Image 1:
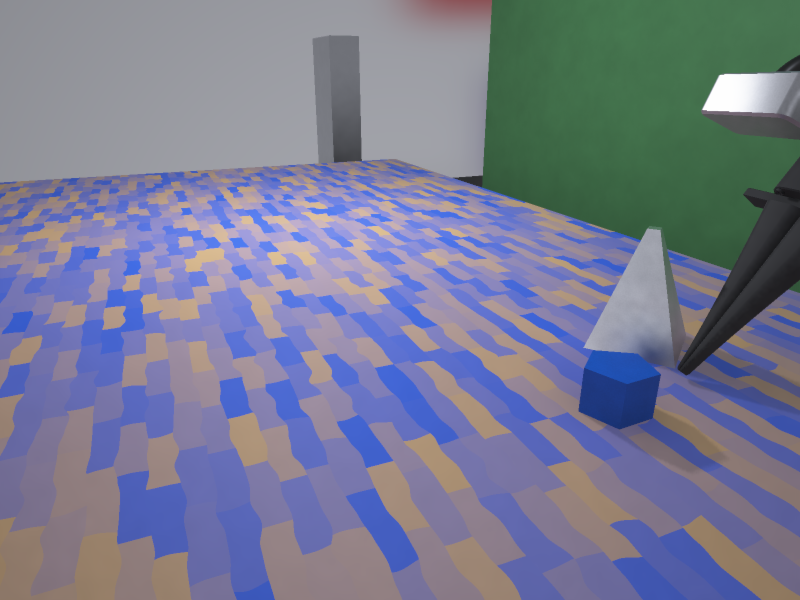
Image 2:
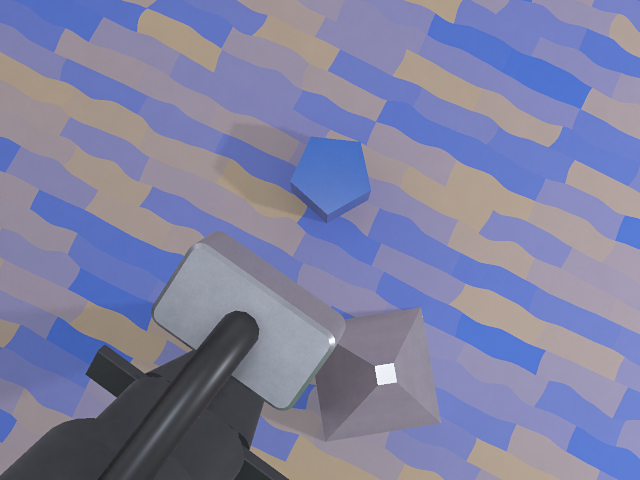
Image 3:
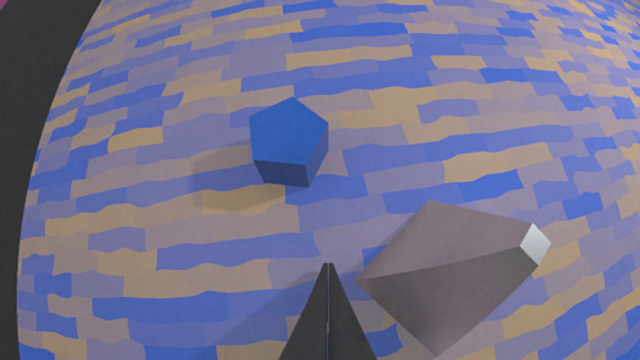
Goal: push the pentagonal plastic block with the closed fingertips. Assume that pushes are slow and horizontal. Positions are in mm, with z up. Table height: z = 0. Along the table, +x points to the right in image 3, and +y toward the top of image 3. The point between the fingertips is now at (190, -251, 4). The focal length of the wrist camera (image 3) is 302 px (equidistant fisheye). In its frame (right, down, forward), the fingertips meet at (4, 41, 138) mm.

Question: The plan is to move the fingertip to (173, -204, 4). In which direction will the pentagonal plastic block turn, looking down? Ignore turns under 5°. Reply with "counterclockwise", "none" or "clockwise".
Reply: none

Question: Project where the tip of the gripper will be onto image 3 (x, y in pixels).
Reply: (294, 176)
